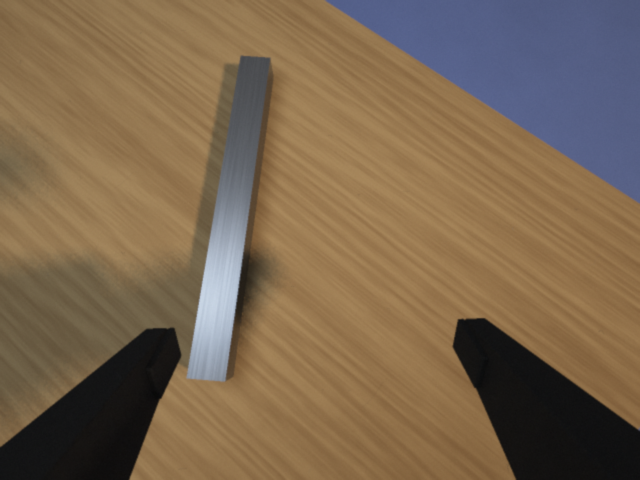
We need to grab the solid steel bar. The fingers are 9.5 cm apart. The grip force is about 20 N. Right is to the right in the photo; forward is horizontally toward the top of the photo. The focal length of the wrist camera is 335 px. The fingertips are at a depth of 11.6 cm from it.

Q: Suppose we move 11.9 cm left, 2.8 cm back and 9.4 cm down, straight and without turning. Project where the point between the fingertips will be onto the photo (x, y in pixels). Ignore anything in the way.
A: (115, 382)

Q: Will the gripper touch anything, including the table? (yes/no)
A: yes

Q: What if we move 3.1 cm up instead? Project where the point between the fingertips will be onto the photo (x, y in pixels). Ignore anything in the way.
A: (317, 339)

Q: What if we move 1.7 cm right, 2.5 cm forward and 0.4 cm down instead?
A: (362, 266)
